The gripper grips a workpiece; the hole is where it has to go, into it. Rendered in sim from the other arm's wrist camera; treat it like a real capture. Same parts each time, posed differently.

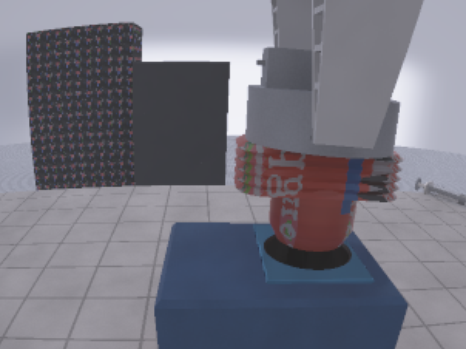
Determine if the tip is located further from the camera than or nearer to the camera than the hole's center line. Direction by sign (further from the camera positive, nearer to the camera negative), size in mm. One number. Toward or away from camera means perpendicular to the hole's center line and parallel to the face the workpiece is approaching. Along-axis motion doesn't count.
0

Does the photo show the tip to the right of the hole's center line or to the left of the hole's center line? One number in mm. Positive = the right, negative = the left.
0

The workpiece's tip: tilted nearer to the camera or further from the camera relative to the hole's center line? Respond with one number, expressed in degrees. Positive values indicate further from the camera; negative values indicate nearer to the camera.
0.0

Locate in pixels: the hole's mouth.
(307, 248)

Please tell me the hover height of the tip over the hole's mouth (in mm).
5 mm

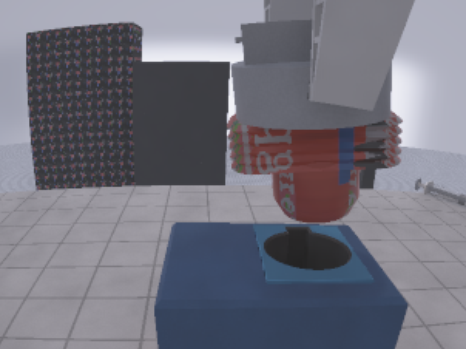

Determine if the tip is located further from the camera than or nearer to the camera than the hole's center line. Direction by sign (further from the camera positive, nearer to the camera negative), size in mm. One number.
2

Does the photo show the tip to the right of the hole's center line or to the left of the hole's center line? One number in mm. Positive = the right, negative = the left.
1

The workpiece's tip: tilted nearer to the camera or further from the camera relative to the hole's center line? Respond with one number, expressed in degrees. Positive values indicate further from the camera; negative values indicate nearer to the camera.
7.5

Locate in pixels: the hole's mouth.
(307, 248)

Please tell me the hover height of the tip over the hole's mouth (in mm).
16 mm

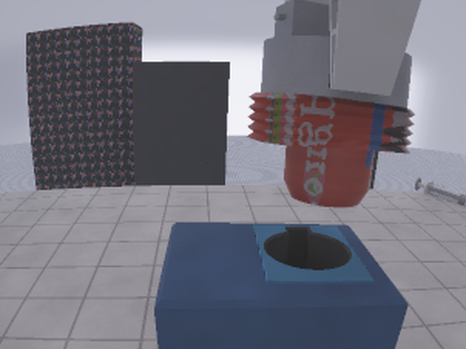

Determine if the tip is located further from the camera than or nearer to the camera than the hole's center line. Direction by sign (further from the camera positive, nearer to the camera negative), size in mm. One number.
1

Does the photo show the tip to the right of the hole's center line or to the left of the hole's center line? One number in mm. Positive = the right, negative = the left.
4

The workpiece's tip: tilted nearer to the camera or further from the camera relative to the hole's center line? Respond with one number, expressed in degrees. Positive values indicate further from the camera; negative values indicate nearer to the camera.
-4.2

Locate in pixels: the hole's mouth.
(307, 248)

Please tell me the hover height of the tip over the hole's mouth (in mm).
21 mm

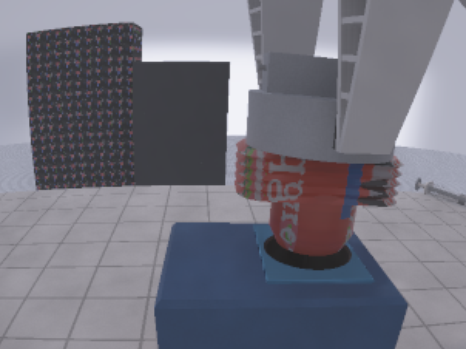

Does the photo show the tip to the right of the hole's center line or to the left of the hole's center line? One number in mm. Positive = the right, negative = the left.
0

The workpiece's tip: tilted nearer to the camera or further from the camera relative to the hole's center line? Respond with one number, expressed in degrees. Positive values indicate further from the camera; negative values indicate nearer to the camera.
-0.2

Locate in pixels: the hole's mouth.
(307, 248)

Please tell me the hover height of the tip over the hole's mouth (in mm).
3 mm
